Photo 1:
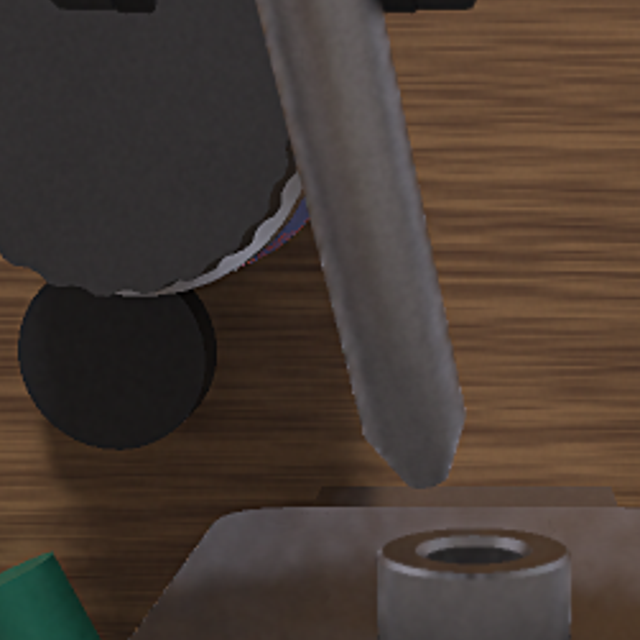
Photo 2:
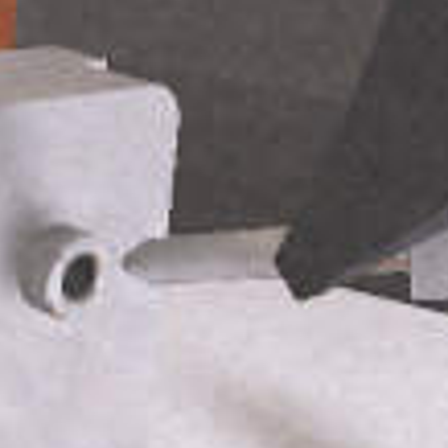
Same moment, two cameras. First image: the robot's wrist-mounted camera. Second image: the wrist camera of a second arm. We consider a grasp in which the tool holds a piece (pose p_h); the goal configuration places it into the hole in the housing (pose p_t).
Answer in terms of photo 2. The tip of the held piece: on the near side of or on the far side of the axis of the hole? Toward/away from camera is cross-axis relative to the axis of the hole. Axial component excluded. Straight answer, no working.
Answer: far side
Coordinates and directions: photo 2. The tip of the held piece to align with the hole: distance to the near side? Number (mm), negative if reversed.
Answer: 1
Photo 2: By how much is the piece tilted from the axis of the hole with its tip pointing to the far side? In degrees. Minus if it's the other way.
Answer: -2
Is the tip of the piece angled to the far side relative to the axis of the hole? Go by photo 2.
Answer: no
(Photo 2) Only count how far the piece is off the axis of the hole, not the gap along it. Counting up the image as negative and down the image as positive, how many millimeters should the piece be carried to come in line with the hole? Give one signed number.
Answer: +5 mm
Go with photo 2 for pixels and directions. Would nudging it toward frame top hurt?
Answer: Yes
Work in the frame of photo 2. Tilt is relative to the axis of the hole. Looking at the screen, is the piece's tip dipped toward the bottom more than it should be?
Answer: Yes
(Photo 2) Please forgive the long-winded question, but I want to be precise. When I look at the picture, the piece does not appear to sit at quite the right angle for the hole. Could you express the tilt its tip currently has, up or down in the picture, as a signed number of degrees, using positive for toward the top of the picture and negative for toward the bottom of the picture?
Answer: -21°
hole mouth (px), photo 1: (474, 549)
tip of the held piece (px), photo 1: (427, 476)
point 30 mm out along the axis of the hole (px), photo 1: (473, 129)
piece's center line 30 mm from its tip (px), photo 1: (330, 52)
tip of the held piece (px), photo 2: (127, 263)
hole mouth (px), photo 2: (82, 279)
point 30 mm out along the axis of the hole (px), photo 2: (225, 339)
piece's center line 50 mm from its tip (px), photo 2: (432, 242)
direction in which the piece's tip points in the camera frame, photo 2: [-0.70, 0.09, 0.71]
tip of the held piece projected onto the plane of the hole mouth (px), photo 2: (99, 252)
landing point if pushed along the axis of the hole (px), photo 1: (428, 562)
